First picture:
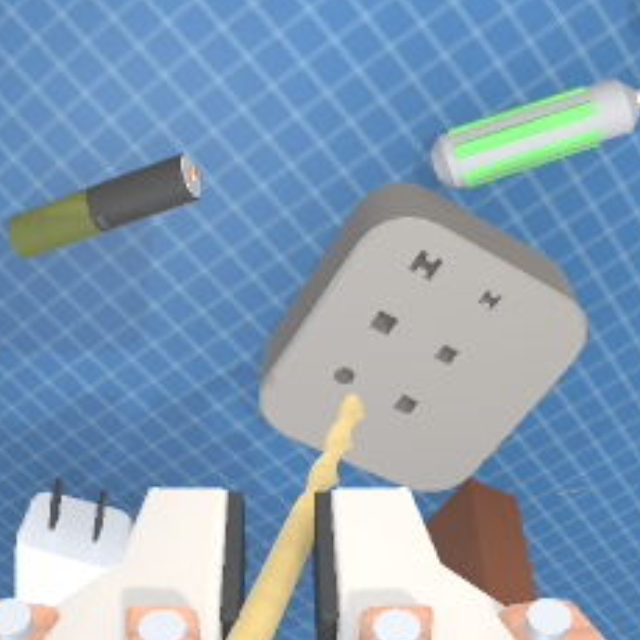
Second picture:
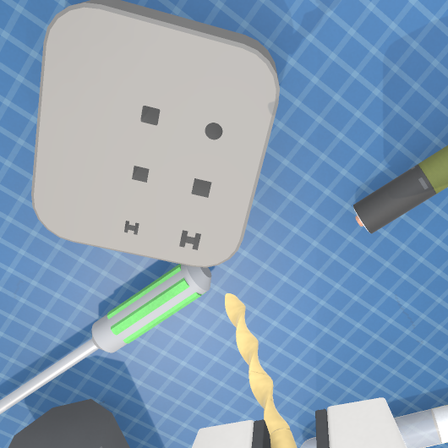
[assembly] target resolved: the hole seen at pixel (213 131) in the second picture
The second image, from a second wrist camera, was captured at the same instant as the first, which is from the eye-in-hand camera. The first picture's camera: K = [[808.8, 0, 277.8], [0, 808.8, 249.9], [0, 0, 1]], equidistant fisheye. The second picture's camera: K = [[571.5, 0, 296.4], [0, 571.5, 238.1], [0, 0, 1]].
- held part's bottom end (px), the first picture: [355, 404]
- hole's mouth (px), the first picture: [344, 376]
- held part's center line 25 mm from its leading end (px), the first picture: [321, 483]
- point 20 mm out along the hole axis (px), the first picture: [344, 436]
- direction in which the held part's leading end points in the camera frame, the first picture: [0.27, -0.25, 0.93]
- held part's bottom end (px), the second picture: [232, 298]
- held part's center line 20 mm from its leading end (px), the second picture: [256, 368]
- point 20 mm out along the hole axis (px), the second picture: [207, 155]
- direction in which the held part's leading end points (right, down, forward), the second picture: [-0.31, -0.57, 0.76]
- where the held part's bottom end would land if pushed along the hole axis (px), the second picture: [237, 218]
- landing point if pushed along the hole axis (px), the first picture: [352, 276]
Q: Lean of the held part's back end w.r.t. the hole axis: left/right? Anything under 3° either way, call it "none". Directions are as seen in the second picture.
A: right
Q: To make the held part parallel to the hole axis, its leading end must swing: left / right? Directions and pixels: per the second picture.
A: right
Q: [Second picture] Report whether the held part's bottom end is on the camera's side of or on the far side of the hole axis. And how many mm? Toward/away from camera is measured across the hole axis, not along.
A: 23.2 mm to the far side
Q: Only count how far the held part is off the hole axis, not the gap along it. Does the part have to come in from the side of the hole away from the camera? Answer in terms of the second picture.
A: Yes
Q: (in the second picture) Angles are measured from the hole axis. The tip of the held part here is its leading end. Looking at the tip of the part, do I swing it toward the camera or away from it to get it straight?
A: Away
